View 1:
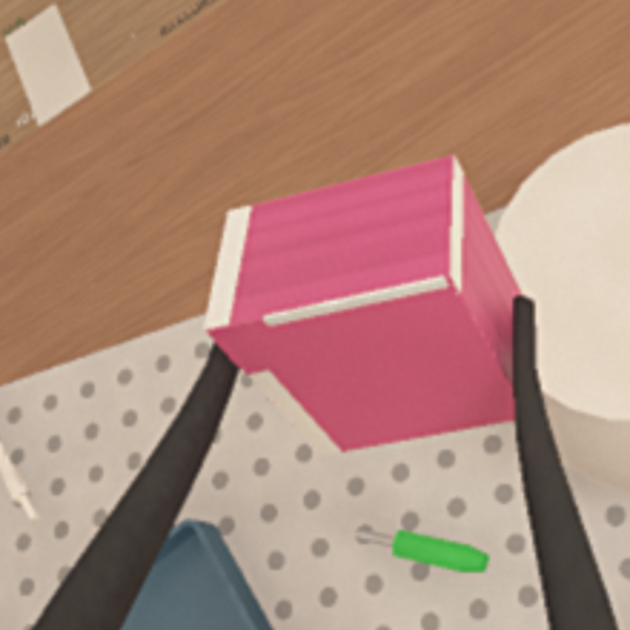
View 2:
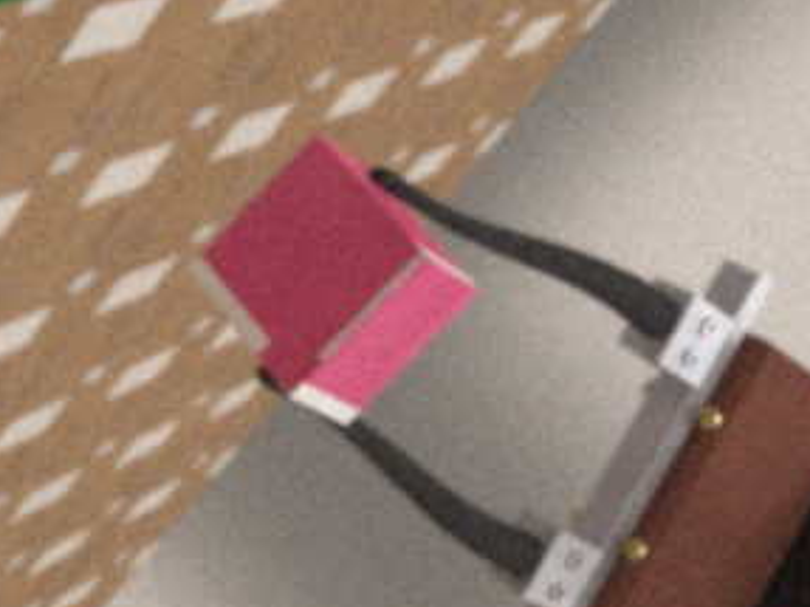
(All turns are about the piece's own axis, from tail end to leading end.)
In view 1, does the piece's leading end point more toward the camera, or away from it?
away

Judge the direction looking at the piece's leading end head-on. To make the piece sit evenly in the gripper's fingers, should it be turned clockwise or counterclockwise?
counterclockwise

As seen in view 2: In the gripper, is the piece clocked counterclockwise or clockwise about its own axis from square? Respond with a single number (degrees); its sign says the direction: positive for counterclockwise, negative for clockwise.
-18

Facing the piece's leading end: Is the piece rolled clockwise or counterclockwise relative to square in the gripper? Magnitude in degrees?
clockwise, 18°
